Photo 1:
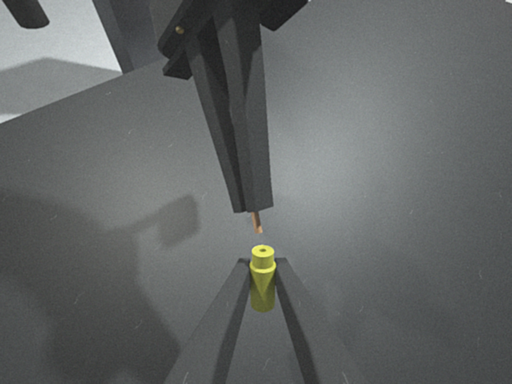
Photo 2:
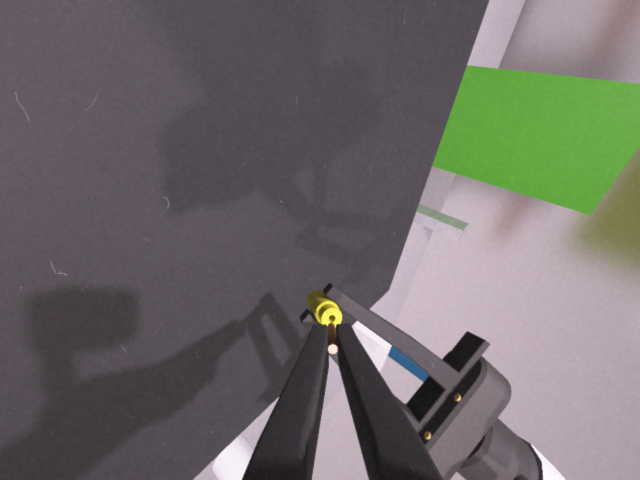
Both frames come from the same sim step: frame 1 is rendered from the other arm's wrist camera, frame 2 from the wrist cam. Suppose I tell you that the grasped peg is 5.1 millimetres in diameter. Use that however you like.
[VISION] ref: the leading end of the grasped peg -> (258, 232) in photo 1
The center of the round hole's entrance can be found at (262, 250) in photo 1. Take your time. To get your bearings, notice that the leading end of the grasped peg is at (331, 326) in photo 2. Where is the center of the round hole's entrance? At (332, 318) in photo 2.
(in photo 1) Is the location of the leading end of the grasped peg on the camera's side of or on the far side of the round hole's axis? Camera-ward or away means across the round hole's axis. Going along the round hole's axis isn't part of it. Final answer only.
far side

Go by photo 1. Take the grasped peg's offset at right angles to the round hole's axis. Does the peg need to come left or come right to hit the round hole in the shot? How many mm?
Right, 2.8 mm

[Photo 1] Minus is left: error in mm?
-2.8 mm

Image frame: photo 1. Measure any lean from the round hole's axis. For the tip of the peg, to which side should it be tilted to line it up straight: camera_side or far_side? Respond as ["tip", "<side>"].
["tip", "far_side"]

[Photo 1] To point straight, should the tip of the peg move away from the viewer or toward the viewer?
away

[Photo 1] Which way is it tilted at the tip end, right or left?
right

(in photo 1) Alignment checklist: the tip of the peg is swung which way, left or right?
right

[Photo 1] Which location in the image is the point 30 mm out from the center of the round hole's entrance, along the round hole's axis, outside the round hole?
(263, 207)

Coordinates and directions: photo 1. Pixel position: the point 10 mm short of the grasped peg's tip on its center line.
(255, 217)

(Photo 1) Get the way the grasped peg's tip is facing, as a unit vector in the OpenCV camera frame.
[0.19, 0.98, 0.05]

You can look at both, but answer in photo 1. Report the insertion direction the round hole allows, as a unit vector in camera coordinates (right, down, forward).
[0.00, 0.97, 0.25]

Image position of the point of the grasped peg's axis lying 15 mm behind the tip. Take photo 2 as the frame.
(332, 336)

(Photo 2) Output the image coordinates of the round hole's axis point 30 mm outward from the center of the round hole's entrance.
(347, 337)

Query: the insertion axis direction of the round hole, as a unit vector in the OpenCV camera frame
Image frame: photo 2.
[-0.25, -0.09, 0.96]

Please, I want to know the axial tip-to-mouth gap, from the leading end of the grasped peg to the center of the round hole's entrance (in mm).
11.5

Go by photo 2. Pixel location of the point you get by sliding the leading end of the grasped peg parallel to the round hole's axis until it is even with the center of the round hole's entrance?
(326, 319)

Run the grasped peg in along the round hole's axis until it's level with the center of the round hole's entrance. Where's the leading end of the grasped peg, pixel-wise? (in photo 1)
(258, 248)

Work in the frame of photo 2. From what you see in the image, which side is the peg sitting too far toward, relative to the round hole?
The left
